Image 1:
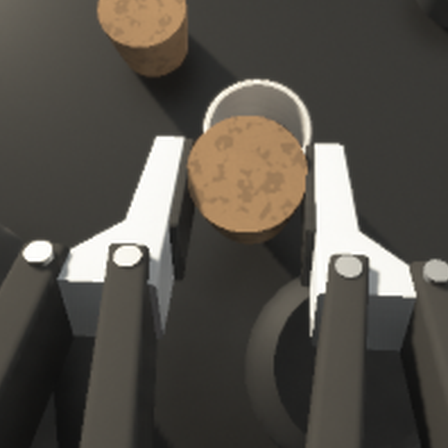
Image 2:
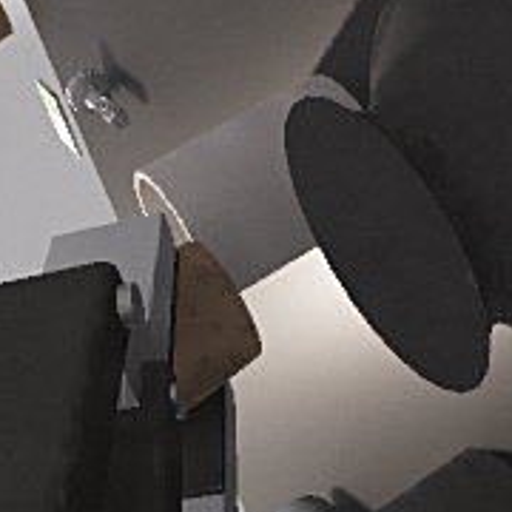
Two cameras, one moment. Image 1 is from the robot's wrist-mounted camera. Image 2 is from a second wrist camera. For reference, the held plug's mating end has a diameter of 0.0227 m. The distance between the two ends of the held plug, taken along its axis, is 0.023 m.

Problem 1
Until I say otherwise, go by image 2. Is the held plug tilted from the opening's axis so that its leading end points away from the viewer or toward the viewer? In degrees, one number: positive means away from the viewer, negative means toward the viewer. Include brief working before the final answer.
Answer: If it were straight, the held plug would be seen about 78° from end-on
It's seen about 78° from end-on
Its rear end leans 78 - 78 = 0°
Answer: 0
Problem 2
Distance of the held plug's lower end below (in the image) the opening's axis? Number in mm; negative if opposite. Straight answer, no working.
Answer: 11.9
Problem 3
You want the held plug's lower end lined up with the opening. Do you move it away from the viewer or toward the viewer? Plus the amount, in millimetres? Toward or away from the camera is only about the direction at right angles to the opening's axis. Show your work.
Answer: Image 2: leading end at [225, 298], opening at [173, 240]
Image 1: leading end at [249, 200], opening at [257, 129]
Let g be the gap along the axis, d the offset away from image 2's camera, and s the offset downward in image 2
s ≈ 11.9 mm
In image 2 it looks -2.4 mm out along the axis: 0.98 g + 0.19 d - 0.01 s = -2.4
In image 1 it looks -16.3 mm out along the axis: 0.34 g + 0.77 d - 0.54 s = -16.3
Solving: g = 0.2 mm, d = -12.9 mm
Answer: 12.9 mm away
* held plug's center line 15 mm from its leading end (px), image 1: [248, 183]
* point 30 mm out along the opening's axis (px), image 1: [256, 76]
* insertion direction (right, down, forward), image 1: [-0.02, 0.31, 0.95]
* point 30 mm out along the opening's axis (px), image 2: [13, 332]
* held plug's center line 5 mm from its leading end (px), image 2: [196, 314]
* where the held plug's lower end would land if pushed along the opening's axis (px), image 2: [226, 297]
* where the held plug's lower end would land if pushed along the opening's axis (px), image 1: [249, 200]
